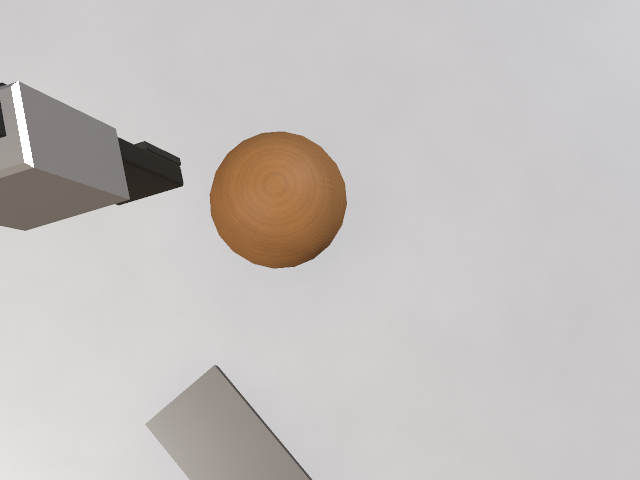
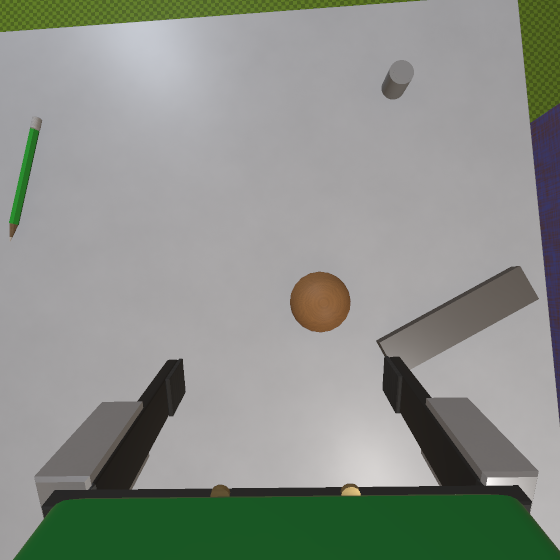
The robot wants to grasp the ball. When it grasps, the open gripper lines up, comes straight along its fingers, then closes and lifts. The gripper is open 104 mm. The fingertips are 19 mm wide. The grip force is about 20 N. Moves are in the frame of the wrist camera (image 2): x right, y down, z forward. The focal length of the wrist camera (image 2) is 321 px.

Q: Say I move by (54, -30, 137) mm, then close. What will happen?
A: It's held firmly, and lifts cleanly.

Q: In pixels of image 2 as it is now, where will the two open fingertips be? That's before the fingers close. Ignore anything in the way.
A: (283, 301) and (393, 299)

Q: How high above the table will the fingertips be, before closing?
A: 33 mm
